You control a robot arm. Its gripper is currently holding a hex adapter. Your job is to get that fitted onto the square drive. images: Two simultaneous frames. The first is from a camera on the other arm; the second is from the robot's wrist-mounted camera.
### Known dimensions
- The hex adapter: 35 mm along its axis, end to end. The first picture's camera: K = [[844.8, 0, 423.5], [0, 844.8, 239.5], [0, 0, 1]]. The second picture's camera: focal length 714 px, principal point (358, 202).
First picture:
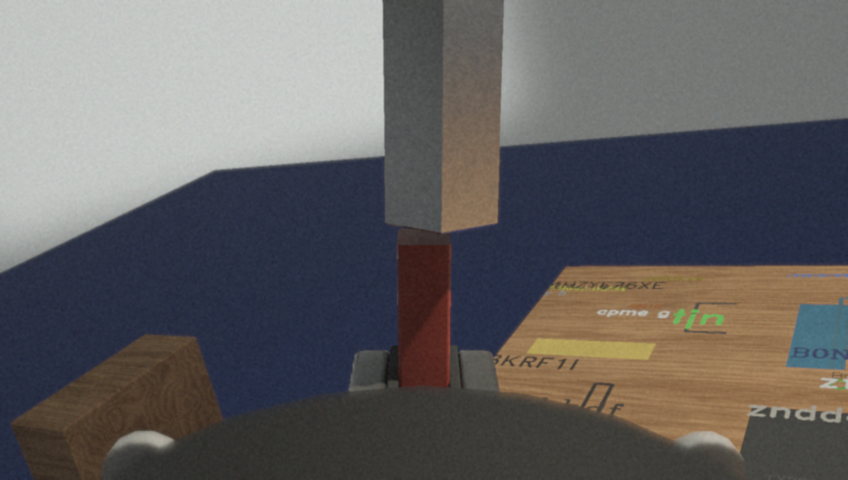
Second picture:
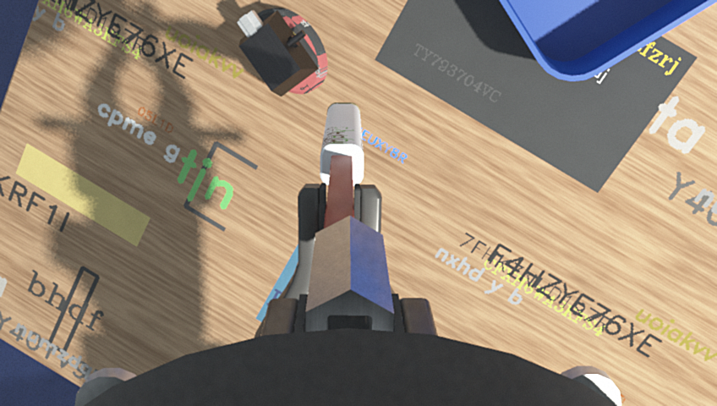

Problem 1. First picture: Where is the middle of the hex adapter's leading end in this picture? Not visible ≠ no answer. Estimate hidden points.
(441, 215)
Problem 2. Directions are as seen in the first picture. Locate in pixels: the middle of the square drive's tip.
(424, 236)
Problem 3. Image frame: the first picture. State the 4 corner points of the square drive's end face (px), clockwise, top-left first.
(398, 228), (449, 228), (451, 244), (396, 244)
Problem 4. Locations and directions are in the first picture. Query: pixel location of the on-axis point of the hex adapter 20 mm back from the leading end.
(442, 47)
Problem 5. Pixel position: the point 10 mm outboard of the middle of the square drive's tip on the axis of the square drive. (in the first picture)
(424, 155)
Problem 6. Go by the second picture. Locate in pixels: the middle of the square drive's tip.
(338, 251)
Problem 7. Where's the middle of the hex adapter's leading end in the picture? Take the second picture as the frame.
(348, 251)
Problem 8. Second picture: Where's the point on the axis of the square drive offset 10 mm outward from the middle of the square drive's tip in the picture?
(337, 270)
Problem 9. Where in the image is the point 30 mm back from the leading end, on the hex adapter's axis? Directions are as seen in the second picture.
(349, 320)
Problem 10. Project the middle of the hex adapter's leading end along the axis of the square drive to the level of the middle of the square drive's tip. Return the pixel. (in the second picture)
(348, 247)
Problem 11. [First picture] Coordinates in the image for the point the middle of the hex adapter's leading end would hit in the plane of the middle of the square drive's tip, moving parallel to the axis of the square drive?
(440, 234)
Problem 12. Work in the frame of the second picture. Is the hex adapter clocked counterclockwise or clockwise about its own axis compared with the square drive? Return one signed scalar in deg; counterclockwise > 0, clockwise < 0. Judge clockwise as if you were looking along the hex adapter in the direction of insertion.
-1
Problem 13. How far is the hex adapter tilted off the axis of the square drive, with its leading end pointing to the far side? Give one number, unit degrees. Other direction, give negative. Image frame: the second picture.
0
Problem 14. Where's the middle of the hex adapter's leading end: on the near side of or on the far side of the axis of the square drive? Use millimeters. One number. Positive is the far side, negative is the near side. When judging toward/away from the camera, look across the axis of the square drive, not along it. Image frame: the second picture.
-1.0
